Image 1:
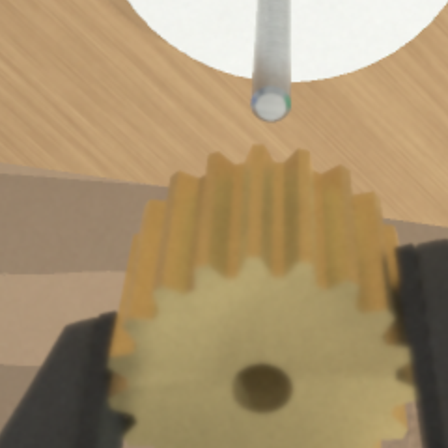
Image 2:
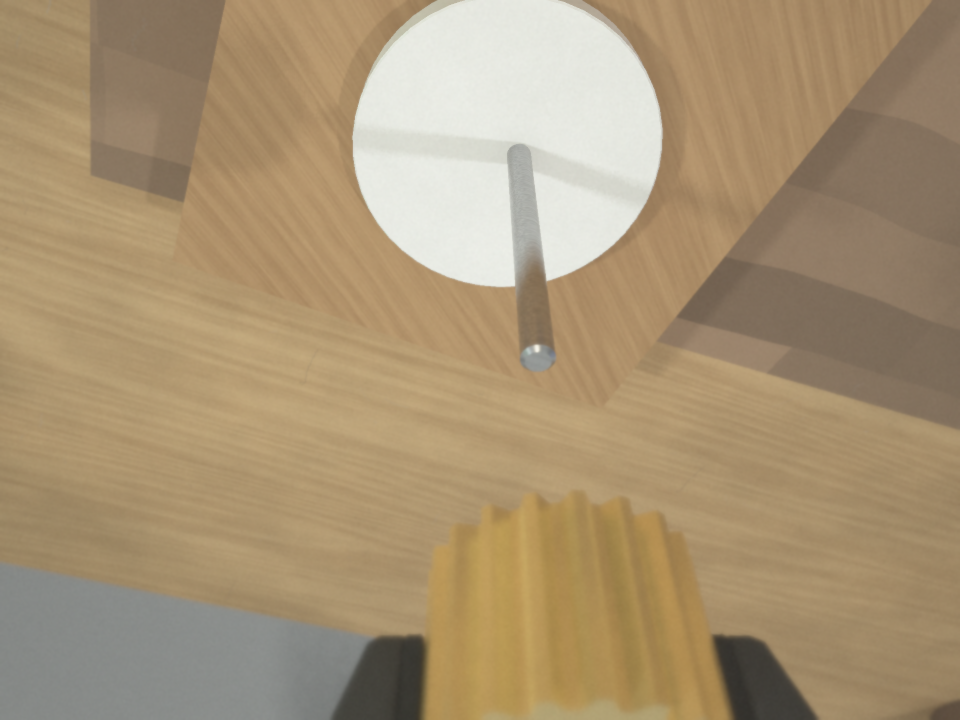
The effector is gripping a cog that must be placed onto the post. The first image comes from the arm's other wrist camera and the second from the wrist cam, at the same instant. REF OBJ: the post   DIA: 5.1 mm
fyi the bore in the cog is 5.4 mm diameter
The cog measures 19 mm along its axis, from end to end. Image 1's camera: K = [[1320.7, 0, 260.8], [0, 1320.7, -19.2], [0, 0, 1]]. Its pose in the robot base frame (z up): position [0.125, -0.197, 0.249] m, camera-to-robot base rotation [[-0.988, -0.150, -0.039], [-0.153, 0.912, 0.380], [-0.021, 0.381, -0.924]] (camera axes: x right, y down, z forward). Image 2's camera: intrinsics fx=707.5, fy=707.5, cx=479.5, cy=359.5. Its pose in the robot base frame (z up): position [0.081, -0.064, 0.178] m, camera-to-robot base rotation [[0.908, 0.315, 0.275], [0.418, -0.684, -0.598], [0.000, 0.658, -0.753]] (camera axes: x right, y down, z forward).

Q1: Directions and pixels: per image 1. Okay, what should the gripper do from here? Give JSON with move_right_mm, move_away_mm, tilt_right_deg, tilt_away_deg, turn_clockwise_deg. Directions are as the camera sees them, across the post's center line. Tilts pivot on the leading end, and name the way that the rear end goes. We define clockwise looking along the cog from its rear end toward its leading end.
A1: {"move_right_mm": 0.1, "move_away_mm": 0.0, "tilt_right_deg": 0, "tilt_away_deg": 0, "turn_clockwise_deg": 0}

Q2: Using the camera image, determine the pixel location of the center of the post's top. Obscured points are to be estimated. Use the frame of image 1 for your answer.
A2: (270, 106)

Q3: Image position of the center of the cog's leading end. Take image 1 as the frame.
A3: (265, 262)

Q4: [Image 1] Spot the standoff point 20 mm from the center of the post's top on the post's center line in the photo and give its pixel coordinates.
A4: (268, 192)

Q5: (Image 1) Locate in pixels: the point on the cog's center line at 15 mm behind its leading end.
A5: (262, 359)

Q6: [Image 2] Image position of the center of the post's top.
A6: (538, 361)

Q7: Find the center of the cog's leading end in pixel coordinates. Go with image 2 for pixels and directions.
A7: (558, 571)

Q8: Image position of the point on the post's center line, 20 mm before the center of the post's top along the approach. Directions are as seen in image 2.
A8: (548, 472)

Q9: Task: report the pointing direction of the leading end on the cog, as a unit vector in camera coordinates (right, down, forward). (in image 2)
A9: [0.00, -0.66, 0.75]

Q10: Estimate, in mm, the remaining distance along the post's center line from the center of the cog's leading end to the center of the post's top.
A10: 33.3 mm

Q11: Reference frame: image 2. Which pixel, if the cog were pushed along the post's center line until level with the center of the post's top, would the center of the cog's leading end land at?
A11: (538, 361)

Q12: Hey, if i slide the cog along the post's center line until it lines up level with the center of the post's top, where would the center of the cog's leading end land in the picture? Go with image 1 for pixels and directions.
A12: (270, 107)
